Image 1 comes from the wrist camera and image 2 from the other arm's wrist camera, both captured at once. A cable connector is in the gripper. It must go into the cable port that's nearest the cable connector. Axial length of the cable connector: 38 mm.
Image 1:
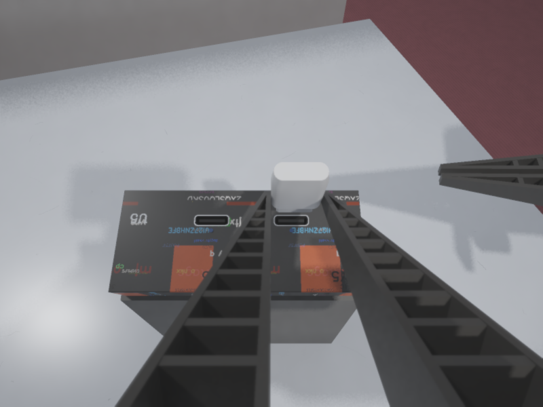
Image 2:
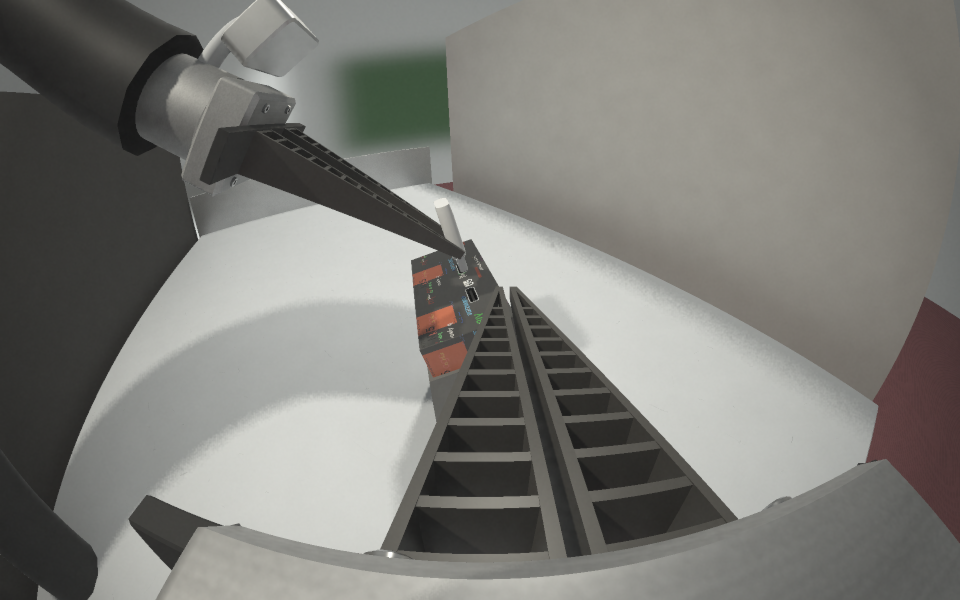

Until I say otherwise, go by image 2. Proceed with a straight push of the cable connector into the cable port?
Yes. It's lined up and straight, so guide it straight in.
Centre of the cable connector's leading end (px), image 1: x=294, y=207
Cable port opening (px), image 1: x=291, y=220
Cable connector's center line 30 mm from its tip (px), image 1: x=299, y=180
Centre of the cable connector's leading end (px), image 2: x=462, y=265
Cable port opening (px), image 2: x=471, y=294
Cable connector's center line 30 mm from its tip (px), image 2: x=445, y=217
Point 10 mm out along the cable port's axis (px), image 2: x=467, y=280
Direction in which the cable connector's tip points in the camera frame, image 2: [0.27, 0.82, 0.51]
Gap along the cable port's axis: 19 mm
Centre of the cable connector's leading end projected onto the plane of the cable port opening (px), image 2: x=472, y=294
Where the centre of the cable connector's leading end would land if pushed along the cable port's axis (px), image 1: x=291, y=220
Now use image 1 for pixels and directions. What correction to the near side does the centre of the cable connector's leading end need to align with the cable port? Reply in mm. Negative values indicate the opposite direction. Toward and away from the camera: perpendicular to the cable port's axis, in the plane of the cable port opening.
0
